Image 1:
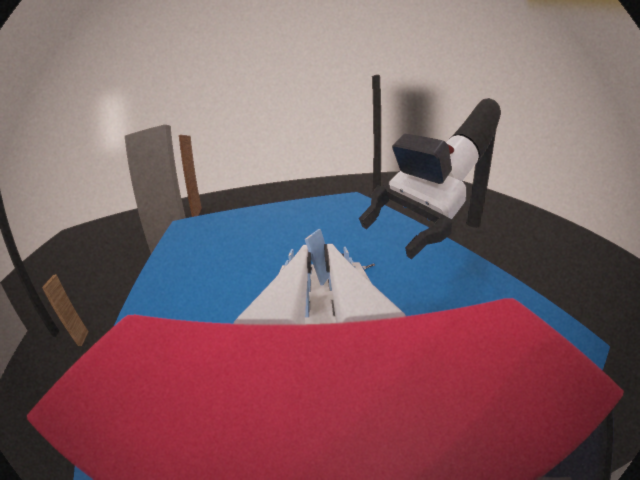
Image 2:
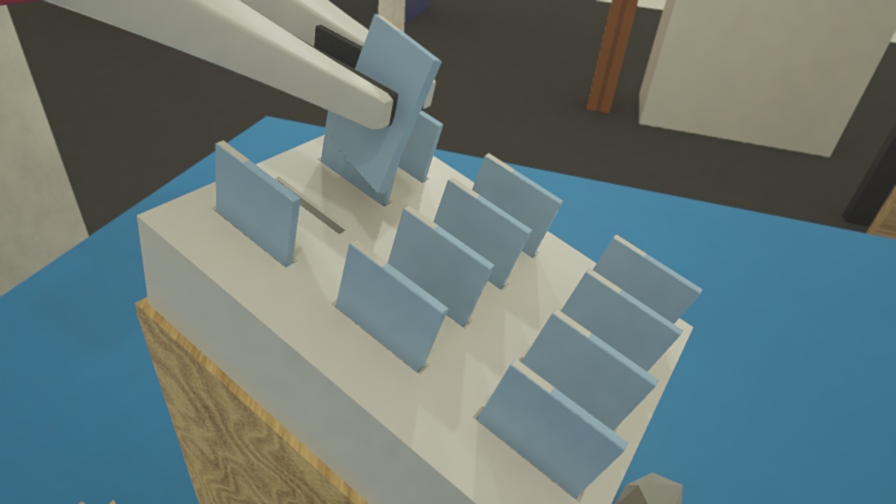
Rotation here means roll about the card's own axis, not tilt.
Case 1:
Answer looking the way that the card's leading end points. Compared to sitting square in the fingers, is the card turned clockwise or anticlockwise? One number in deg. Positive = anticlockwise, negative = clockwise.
-21
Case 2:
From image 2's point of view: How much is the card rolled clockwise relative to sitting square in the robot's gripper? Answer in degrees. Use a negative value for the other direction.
21
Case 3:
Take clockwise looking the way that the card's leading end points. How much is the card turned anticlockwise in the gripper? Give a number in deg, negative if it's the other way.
-21
